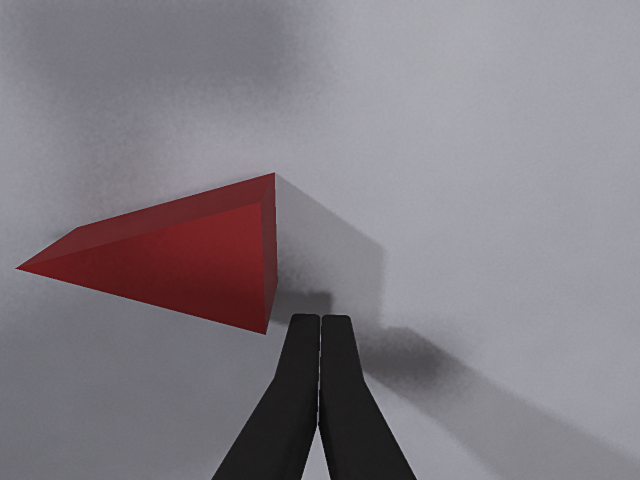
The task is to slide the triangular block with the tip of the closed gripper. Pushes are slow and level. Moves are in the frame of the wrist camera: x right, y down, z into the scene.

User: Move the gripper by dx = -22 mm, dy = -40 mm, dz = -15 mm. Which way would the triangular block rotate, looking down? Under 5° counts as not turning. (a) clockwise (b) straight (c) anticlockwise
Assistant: c

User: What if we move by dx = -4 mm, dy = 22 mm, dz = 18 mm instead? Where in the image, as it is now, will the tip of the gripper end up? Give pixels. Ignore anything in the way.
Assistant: (306, 394)

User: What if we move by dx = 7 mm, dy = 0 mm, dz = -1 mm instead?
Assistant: (345, 338)

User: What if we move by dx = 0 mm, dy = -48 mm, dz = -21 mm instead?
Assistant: (320, 158)

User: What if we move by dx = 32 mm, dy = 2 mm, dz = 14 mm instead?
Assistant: (421, 334)

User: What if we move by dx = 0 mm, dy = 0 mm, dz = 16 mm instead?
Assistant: (320, 328)
